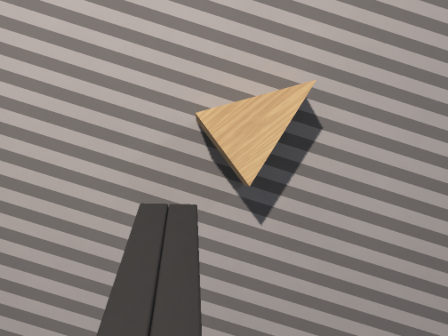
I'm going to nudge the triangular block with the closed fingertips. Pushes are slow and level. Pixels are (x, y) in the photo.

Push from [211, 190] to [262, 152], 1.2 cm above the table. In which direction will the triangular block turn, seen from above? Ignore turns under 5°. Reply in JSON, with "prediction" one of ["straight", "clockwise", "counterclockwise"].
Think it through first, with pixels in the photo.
In the photo, it goes mostly right.
The center of mass is at [250, 129].
The push's line passes below the center of mass.
Pushing right, below the center of mass, turns it counterclockwise.
Answer: {"prediction": "counterclockwise"}
